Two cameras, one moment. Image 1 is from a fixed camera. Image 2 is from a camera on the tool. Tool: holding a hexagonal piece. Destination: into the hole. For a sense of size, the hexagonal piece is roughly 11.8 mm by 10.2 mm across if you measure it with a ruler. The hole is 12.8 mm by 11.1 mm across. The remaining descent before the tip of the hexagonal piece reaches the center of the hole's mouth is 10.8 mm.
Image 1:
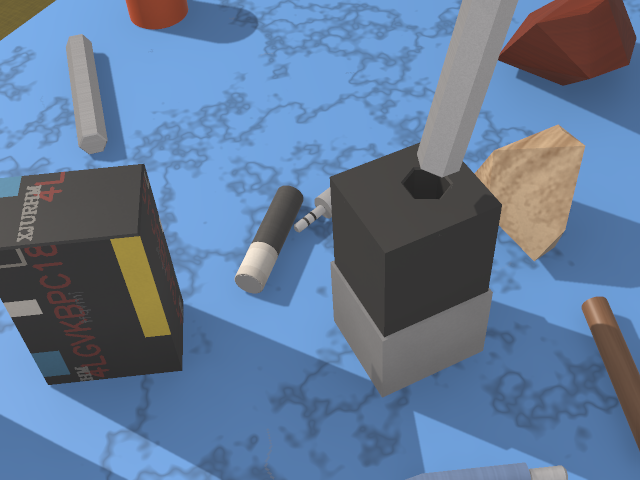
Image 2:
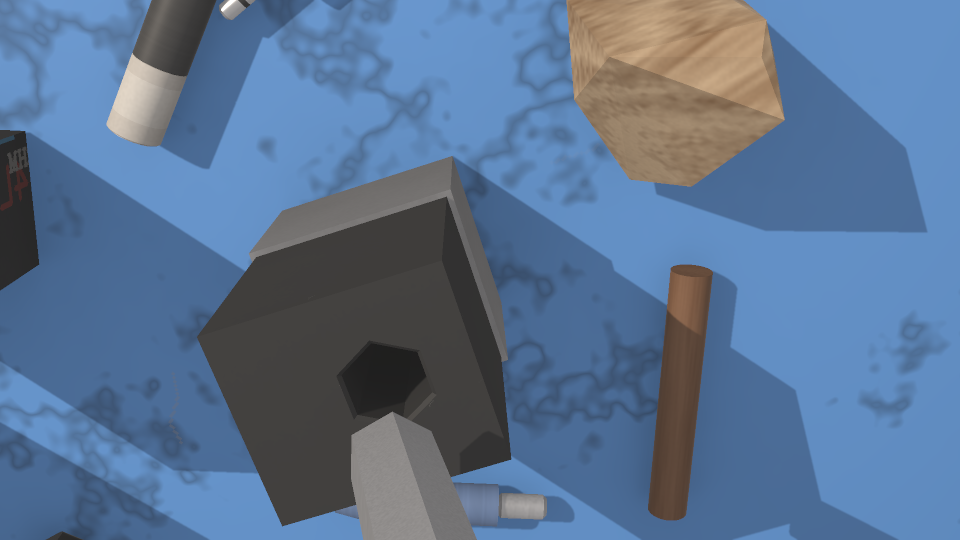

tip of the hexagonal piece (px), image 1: (437, 164)
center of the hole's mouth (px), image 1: (426, 182)
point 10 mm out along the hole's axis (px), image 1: (428, 155)
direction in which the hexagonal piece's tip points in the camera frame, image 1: [-0.15, 0.71, 0.69]
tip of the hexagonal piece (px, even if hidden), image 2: (390, 452)
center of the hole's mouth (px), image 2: (386, 385)
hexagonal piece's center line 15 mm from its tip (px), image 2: (408, 510)
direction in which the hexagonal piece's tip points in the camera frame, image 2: [-0.23, -0.26, 0.94]
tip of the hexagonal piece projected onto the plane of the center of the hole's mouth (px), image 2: (396, 413)
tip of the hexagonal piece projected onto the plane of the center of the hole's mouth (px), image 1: (435, 193)
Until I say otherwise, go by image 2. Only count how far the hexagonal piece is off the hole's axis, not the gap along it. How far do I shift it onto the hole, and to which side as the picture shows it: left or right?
2 mm to the left
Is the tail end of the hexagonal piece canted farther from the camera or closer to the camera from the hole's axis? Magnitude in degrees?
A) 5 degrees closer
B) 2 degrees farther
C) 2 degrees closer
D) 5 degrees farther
A
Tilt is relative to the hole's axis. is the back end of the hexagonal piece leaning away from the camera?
no
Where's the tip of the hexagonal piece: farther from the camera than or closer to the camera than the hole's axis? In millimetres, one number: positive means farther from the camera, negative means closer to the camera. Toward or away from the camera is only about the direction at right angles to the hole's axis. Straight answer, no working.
4
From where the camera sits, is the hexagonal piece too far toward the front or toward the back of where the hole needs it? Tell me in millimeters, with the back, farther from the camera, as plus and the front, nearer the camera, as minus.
+4 mm
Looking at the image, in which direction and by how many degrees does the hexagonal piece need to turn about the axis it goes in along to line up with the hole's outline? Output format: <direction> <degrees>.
counterclockwise 21
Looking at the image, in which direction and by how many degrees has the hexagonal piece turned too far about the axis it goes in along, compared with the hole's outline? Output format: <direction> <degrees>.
clockwise 21
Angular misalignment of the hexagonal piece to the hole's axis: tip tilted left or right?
left
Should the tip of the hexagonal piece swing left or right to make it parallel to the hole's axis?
right
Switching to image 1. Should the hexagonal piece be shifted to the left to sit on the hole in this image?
Yes
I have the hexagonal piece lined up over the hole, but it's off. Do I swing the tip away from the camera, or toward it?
Away from the camera.
